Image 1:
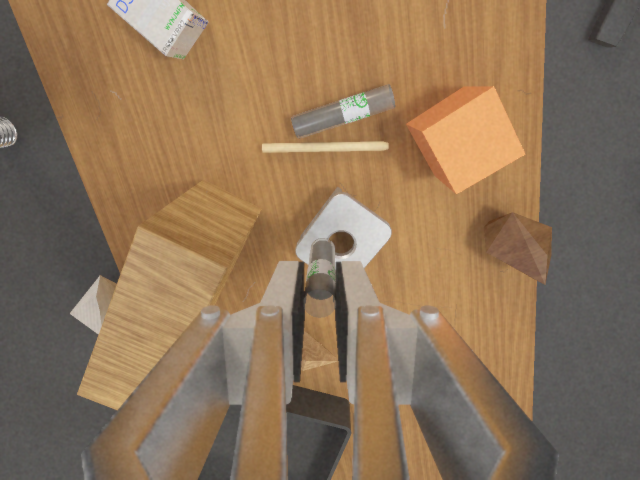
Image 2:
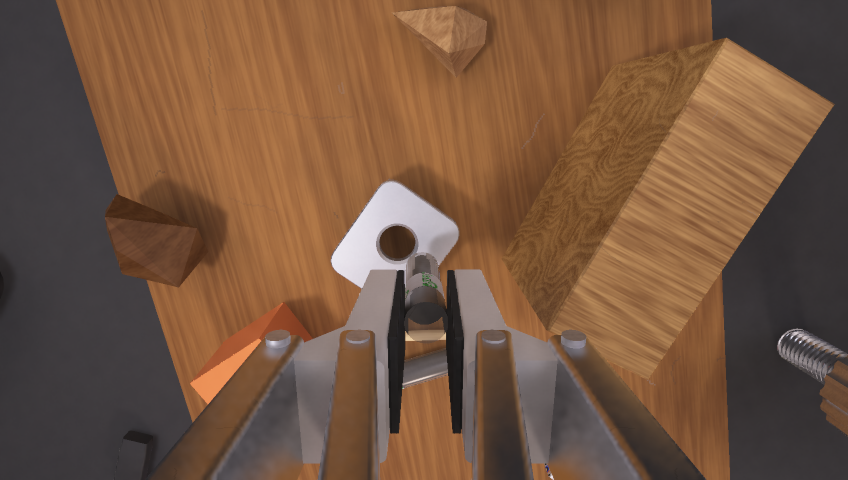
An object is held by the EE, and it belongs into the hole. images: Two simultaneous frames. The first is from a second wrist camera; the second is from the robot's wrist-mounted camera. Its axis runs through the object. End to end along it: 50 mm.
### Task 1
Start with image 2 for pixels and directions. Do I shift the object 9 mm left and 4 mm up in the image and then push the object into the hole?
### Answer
Yes. It's already straight, so go ahead.
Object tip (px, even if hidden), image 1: (322, 248)
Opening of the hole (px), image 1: (341, 244)
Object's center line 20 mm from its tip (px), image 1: (321, 266)
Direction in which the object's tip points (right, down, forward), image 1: [0.03, -0.37, 0.93]
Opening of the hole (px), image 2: (397, 244)
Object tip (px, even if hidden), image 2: (422, 267)
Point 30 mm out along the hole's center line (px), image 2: (394, 266)
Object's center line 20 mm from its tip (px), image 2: (423, 285)
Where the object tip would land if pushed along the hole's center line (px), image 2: (421, 255)
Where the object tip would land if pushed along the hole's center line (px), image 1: (323, 236)
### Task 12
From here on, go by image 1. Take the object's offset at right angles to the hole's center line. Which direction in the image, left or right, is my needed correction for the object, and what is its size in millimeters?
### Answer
Right, 9 mm
